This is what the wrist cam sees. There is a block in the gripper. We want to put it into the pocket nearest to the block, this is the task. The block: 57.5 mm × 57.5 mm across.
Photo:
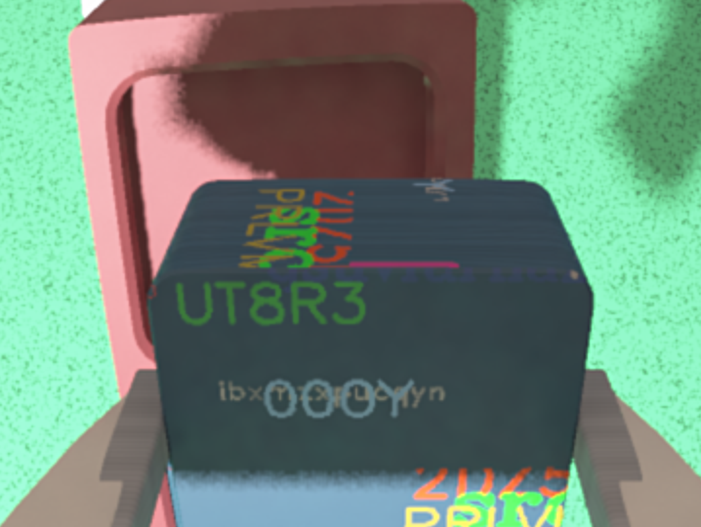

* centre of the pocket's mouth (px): (282, 220)
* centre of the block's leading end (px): (371, 338)
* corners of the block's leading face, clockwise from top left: (185, 179), (556, 179), (525, 471), (216, 471)
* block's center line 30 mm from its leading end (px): (371, 447)
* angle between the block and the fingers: 0 deg
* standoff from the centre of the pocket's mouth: 46.1 mm
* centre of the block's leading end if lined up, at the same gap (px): (293, 323)
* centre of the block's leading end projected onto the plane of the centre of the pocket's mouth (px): (343, 233)
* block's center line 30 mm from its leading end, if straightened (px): (397, 440)

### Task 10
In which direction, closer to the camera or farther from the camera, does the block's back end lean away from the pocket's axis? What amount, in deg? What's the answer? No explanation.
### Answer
farther, 1 deg

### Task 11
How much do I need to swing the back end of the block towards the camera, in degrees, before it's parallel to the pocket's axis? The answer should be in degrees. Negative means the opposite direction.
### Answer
1

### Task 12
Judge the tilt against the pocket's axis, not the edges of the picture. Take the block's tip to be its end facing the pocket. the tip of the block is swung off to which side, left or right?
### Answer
right

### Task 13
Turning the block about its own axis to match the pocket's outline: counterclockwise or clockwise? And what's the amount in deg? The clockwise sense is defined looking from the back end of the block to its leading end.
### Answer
counterclockwise, 1 deg

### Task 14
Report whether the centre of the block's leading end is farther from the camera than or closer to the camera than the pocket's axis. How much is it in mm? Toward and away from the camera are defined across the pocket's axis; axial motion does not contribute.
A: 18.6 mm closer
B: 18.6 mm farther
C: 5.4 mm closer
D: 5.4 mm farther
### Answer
D

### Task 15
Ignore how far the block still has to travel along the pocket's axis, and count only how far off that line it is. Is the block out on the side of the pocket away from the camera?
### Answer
Yes
